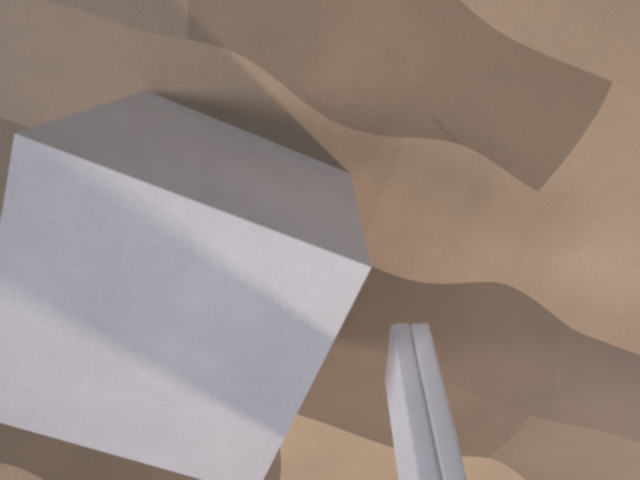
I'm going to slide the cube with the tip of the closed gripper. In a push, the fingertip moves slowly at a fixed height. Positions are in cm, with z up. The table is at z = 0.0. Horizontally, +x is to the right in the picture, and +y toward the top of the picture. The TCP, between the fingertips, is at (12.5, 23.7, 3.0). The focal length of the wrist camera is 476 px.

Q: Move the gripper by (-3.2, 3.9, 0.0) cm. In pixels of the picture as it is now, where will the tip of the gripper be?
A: (262, 197)

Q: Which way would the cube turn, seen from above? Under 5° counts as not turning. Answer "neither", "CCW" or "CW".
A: CCW
